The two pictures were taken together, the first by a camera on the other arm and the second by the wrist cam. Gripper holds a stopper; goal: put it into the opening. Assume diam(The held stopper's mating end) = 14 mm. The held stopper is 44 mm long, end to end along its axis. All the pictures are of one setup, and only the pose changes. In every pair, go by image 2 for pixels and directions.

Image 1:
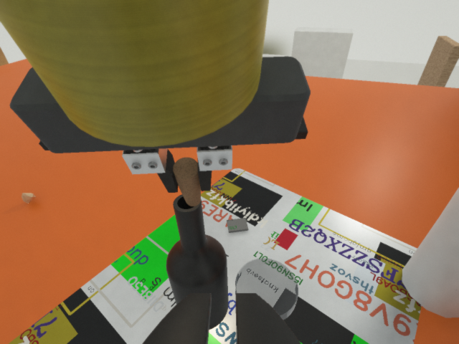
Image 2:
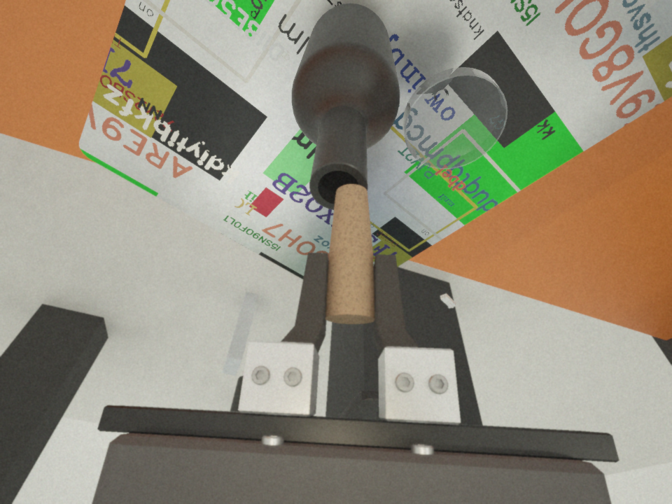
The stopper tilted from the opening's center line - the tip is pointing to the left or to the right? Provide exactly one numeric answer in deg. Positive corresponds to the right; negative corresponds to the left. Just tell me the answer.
-1.7
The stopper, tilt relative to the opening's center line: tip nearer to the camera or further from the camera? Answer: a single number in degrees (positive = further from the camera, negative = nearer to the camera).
-21.8
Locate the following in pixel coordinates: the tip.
[351, 192]
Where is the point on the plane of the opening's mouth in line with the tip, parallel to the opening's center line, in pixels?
[351, 188]

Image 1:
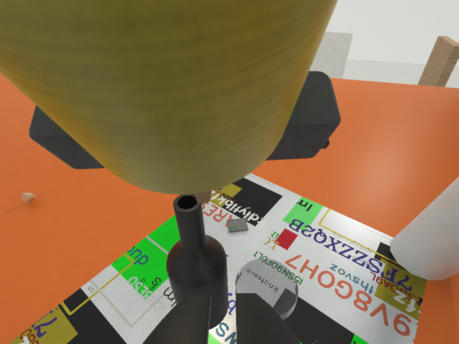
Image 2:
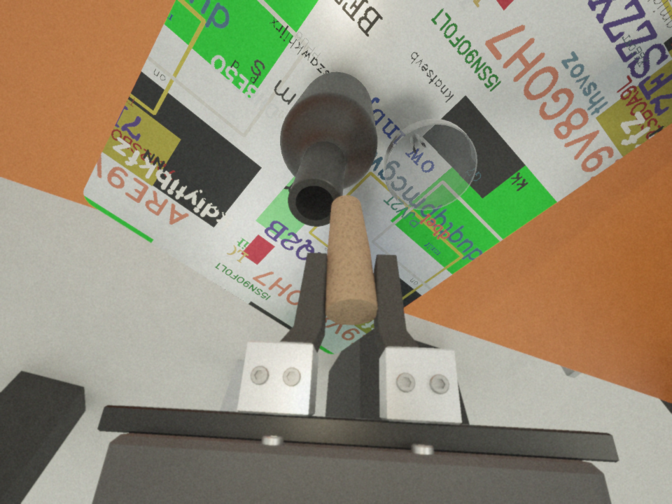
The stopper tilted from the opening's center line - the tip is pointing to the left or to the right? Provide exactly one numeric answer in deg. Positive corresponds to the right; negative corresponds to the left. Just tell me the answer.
-6.2
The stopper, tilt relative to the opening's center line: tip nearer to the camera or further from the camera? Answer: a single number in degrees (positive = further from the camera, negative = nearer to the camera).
-15.6
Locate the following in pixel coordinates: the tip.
[346, 206]
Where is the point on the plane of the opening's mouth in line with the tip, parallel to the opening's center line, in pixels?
[346, 202]

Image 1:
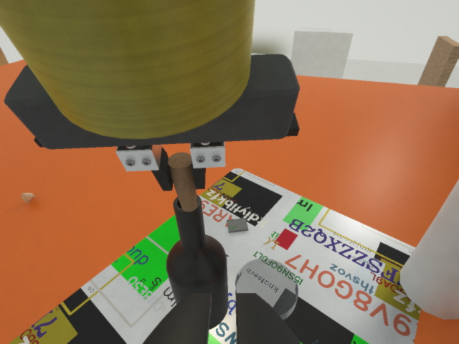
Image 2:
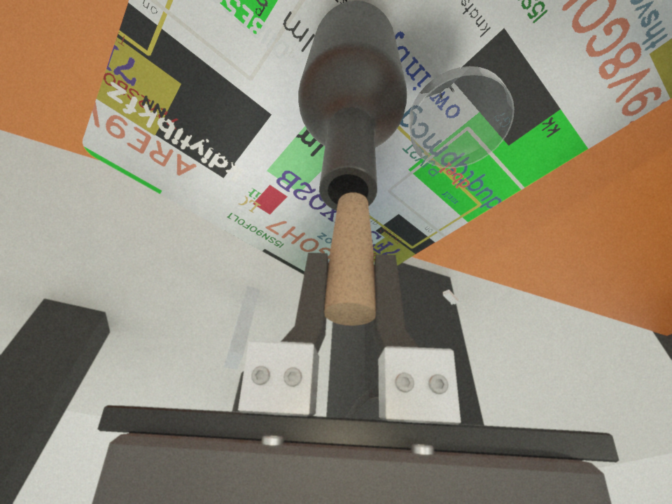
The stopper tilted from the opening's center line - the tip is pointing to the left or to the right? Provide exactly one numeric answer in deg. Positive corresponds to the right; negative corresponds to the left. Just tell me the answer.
0.0
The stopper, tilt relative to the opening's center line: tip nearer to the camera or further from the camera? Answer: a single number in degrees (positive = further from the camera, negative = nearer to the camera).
-7.1
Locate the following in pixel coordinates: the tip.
[353, 203]
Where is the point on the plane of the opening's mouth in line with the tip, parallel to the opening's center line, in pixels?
[353, 202]

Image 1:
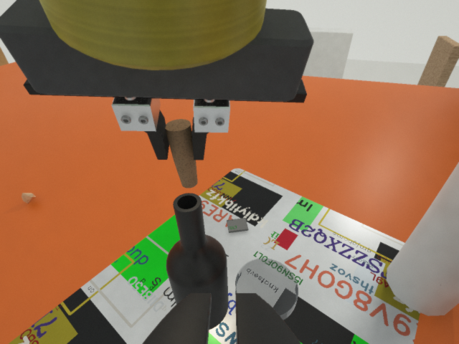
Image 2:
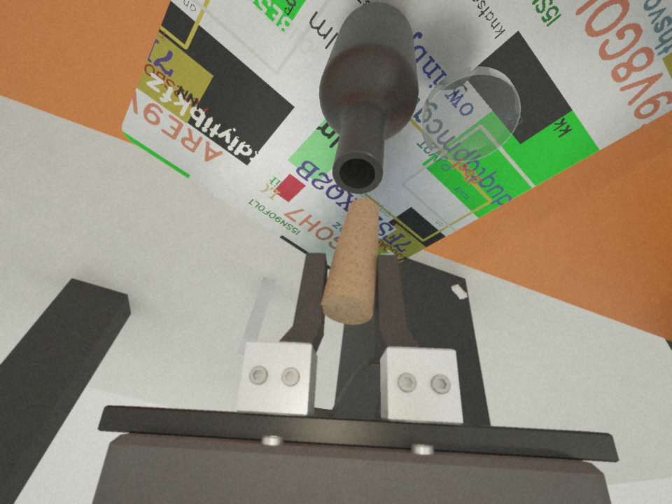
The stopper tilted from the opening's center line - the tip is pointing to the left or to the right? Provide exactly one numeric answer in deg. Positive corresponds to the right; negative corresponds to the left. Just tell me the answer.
2.7
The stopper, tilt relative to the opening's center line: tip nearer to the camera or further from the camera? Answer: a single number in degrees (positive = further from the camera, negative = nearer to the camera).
-0.4
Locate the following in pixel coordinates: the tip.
[363, 209]
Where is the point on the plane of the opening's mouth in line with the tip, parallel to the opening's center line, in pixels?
[367, 178]

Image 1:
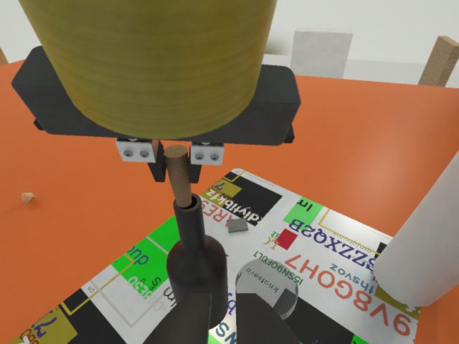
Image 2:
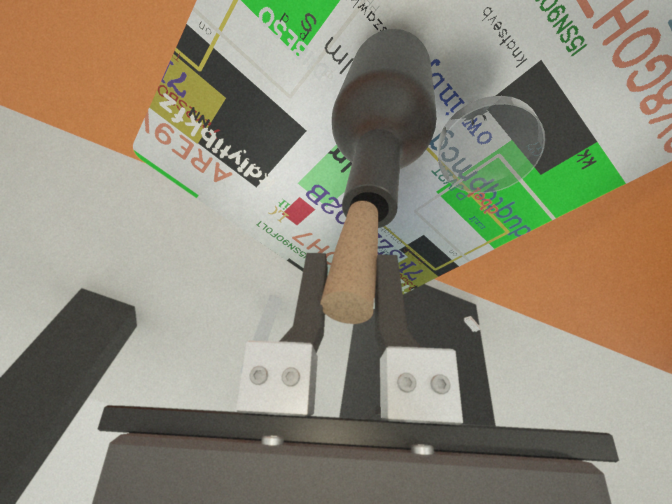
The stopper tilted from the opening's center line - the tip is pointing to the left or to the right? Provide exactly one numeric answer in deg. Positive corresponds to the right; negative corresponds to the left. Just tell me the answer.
0.0
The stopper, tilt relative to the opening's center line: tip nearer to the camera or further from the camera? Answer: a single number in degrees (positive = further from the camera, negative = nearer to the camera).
0.0
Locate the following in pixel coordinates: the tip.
[363, 212]
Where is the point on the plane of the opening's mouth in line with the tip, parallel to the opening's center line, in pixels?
[363, 210]

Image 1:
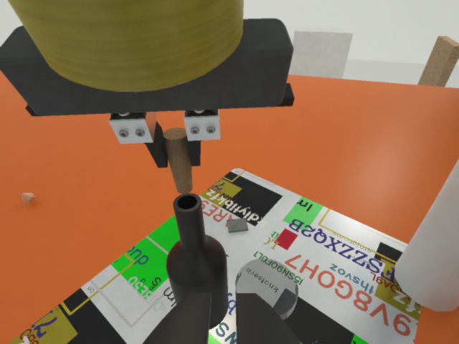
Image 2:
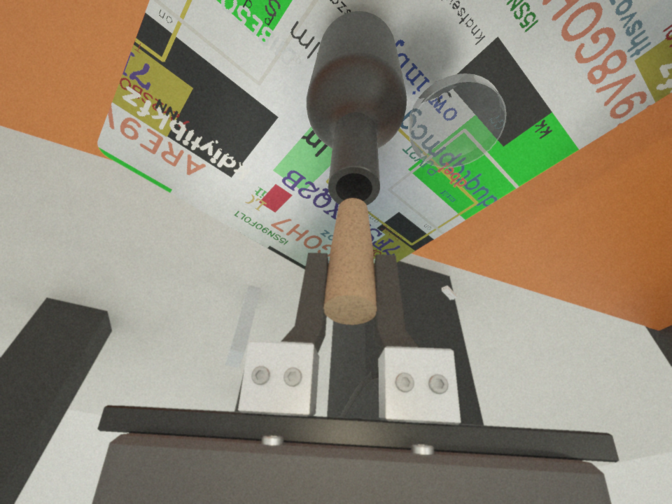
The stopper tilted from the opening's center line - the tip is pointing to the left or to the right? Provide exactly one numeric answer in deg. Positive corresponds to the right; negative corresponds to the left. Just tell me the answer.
0.1
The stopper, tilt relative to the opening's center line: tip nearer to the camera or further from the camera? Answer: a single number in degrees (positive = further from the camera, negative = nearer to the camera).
0.0
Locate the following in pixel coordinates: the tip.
[352, 209]
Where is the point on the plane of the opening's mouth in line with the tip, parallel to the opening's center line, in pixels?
[353, 188]
